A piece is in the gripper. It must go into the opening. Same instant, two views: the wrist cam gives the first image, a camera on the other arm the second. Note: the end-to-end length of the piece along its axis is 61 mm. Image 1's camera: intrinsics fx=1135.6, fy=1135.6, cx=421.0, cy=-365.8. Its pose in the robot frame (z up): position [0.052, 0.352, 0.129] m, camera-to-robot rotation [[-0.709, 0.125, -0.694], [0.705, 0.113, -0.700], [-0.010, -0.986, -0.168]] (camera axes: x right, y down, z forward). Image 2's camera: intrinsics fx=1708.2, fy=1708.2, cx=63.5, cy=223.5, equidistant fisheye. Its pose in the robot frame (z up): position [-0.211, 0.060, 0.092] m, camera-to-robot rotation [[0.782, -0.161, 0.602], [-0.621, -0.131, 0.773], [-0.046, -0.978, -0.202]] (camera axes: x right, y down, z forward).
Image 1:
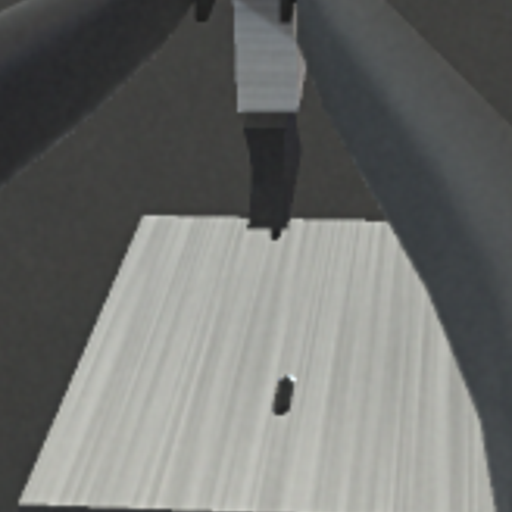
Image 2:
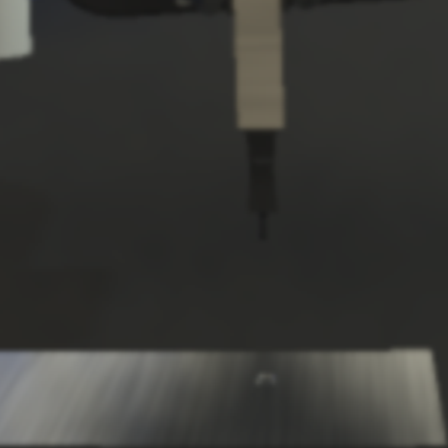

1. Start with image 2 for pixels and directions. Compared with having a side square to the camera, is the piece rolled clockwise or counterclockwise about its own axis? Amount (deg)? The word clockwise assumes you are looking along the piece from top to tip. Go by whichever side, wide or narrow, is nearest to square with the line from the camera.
Can't tell exactly from this view: somewhere between 10° clockwise and 37° counterclockwise. A closer look or another angle would help.

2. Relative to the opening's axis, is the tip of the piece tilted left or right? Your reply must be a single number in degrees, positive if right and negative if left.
0
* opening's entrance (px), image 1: [283, 394]
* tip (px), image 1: [277, 226]
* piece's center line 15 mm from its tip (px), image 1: [273, 115]
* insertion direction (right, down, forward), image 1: [0.01, 0.99, 0.17]
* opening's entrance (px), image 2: [265, 379]
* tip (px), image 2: [263, 236]
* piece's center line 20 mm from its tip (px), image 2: [260, 112]
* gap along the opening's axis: 23.8 mm
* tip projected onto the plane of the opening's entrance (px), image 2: [266, 379]
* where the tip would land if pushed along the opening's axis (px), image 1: [283, 395]
